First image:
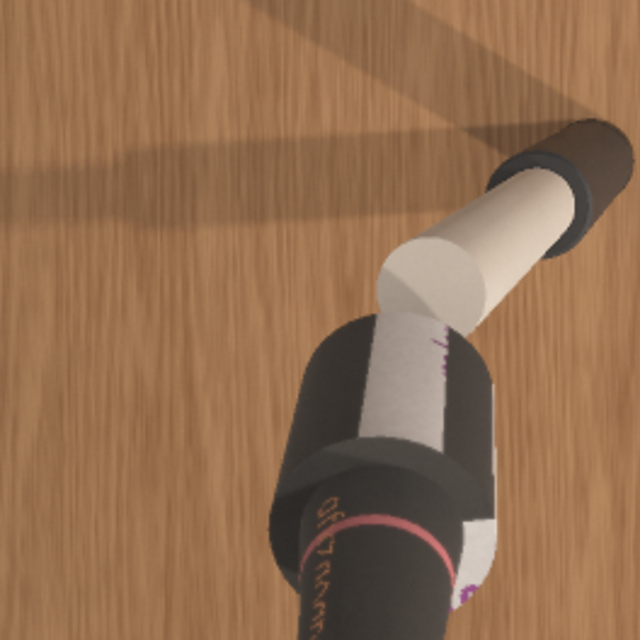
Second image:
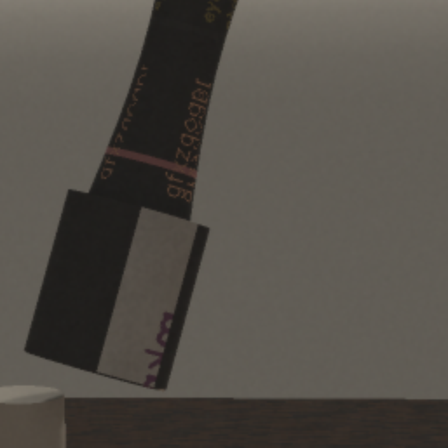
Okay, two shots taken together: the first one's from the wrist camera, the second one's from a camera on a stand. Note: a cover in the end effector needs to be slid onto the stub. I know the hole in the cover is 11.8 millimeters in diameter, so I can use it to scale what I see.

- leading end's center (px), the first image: [397, 396]
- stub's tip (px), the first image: [430, 292]
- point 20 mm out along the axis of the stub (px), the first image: [377, 336]
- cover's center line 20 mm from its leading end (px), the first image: [383, 520]
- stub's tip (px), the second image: [21, 394]
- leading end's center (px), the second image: [94, 371]
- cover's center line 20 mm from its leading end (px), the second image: [134, 223]
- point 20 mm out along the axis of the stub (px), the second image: [17, 244]
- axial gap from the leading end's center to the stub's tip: 3.7 mm
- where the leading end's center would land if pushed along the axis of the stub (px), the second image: [94, 399]
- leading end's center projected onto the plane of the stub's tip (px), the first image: [406, 387]
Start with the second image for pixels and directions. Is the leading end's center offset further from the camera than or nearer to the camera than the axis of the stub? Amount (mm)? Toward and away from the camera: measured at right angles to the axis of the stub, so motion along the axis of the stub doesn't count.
nearer, 3.3 mm
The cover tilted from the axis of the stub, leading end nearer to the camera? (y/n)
yes
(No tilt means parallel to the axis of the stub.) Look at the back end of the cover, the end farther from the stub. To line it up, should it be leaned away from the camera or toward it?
Toward it
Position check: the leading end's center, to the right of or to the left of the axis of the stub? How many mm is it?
right, 9.6 mm
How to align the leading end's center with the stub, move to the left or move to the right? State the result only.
left
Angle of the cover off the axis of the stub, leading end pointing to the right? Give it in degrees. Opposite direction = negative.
-17
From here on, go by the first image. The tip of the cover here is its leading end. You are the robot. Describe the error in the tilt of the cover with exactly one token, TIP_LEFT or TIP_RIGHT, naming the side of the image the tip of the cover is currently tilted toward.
TIP_LEFT
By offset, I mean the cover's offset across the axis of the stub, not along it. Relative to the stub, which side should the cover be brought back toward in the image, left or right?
Right
